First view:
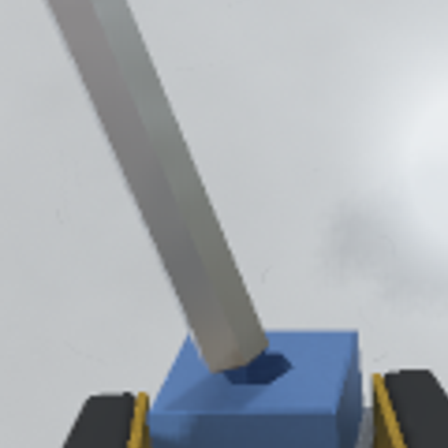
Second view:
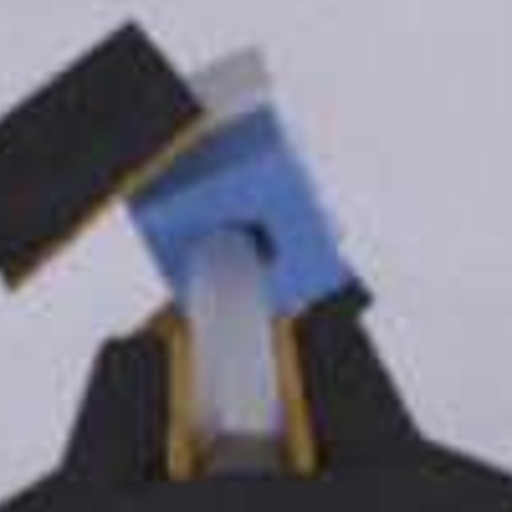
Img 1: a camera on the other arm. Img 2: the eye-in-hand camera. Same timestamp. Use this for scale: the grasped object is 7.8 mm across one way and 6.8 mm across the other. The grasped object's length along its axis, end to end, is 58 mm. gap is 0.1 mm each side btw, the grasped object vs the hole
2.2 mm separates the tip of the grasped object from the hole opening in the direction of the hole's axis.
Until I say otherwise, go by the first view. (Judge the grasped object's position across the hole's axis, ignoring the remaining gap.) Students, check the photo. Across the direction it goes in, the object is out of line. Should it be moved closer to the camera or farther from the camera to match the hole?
Farther

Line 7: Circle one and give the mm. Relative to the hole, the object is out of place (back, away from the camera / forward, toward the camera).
Forward, toward the camera, 1 mm

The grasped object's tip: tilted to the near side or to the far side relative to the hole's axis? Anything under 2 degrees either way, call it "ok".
near side

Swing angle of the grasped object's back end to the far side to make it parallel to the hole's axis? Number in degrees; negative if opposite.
-4

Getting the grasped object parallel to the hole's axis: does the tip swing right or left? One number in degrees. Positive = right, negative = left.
-15

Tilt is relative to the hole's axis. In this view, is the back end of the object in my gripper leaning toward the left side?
Yes
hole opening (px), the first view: [256, 368]
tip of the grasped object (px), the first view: [237, 357]
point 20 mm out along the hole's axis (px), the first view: [235, 191]
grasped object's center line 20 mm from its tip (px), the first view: [163, 185]
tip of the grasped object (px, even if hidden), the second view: [225, 256]
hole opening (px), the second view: [242, 251]
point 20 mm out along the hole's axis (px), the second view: [270, 351]
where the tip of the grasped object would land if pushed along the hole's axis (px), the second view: [222, 246]
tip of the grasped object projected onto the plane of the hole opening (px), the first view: [239, 375]

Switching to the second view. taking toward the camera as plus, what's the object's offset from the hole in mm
+1 mm

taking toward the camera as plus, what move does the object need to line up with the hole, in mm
-1 mm

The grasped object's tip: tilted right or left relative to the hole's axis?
right

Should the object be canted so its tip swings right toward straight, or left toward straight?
Left
